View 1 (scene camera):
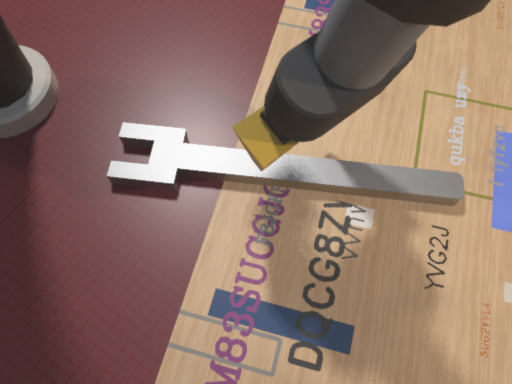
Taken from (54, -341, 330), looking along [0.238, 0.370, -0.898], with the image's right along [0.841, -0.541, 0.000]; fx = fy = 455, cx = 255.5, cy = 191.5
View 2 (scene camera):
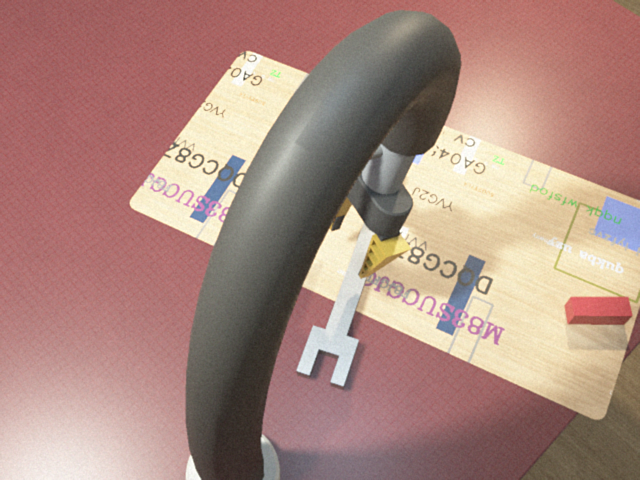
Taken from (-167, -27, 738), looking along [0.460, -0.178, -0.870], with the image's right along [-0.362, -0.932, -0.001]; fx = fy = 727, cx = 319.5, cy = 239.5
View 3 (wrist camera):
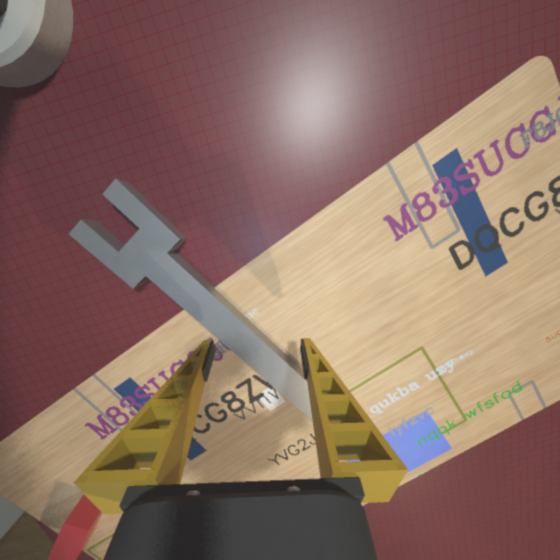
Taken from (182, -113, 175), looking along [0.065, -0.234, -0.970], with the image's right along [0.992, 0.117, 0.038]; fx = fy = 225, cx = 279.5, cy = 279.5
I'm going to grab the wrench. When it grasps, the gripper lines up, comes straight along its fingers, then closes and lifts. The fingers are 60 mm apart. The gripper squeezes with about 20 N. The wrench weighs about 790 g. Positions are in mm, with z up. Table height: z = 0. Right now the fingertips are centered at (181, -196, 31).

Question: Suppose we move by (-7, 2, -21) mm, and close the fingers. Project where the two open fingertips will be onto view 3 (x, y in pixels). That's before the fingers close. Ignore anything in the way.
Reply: (212, 328) and (288, 327)

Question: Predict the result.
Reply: A finger hits the wrench on the way in.
